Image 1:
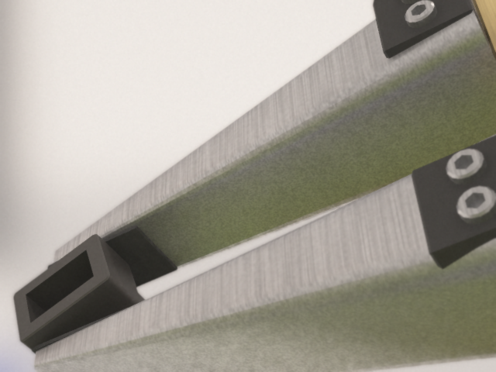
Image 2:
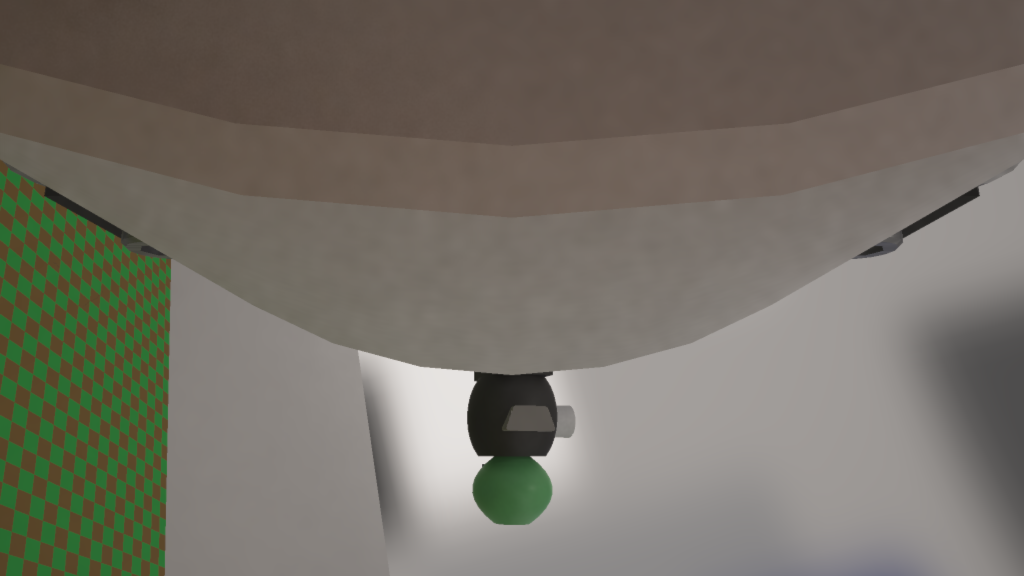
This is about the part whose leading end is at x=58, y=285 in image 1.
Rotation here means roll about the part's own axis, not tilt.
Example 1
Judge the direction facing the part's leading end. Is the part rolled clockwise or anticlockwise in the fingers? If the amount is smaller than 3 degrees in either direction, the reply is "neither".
anticlockwise
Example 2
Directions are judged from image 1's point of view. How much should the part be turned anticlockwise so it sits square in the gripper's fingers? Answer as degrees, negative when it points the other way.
-19
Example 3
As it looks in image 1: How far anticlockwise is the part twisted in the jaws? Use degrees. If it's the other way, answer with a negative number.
+19
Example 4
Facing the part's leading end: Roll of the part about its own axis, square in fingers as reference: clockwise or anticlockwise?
anticlockwise
